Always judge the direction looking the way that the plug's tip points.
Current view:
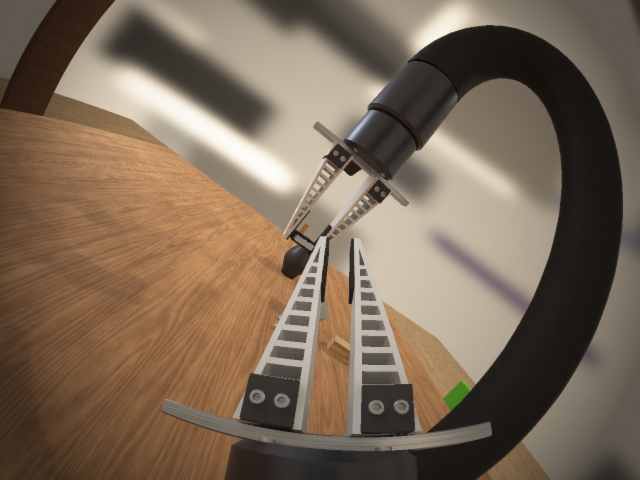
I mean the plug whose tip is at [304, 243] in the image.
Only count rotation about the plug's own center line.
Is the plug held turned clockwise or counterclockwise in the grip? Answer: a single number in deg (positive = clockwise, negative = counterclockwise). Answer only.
2
